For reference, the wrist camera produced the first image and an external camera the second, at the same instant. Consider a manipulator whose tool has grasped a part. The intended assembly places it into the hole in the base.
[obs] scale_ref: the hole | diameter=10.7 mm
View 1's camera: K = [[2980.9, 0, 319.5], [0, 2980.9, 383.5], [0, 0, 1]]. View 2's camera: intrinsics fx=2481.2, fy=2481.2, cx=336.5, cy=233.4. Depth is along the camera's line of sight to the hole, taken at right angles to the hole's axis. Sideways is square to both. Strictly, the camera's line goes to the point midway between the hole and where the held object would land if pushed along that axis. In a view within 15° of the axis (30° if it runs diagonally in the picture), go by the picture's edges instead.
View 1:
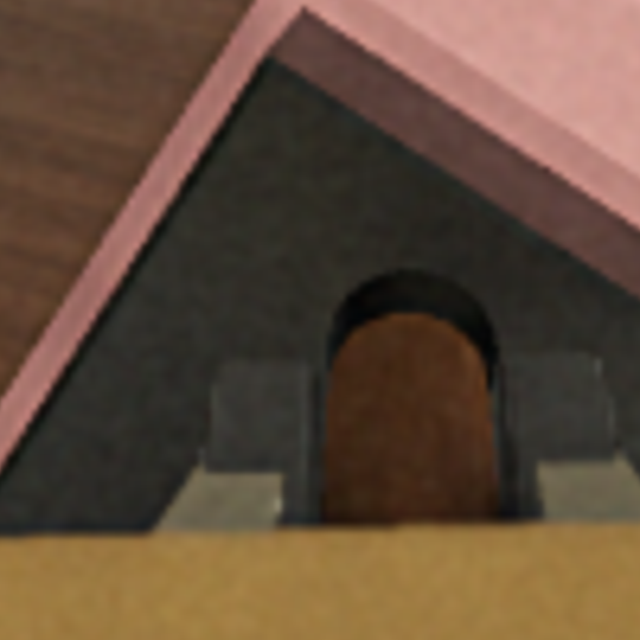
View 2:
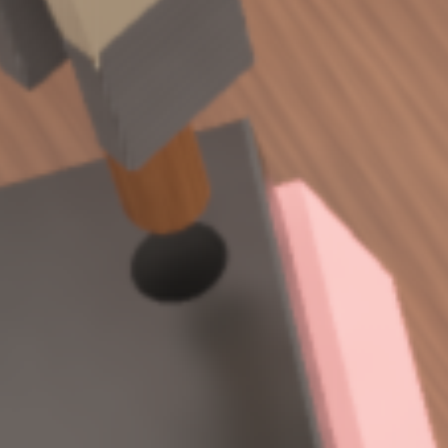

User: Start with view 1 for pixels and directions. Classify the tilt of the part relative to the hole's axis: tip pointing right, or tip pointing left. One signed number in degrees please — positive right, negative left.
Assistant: -6
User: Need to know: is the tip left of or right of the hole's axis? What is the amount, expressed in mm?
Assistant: right, 0.4 mm
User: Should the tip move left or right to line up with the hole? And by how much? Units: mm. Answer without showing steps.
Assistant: left, 0.4 mm
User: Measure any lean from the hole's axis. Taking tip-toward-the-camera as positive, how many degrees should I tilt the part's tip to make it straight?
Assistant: 3 degrees
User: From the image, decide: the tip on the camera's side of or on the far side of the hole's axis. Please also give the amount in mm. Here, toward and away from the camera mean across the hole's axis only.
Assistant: camera's side, 1.4 mm
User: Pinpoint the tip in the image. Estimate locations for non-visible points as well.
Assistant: (407, 385)
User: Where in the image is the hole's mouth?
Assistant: (411, 353)
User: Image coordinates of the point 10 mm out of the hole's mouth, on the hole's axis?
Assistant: (393, 400)
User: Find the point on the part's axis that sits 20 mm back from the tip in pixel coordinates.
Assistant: (410, 494)
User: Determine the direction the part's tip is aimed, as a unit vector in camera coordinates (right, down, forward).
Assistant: [0.02, -0.28, 0.96]
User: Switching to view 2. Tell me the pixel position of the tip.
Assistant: (167, 199)
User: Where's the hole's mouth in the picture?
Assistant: (178, 261)
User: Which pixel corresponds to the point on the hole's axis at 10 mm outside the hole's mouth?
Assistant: (155, 206)
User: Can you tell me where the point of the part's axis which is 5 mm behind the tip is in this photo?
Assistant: (158, 173)
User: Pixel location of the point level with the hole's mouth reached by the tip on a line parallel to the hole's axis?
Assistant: (192, 259)
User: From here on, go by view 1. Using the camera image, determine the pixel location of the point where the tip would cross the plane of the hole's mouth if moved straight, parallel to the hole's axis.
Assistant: (426, 335)
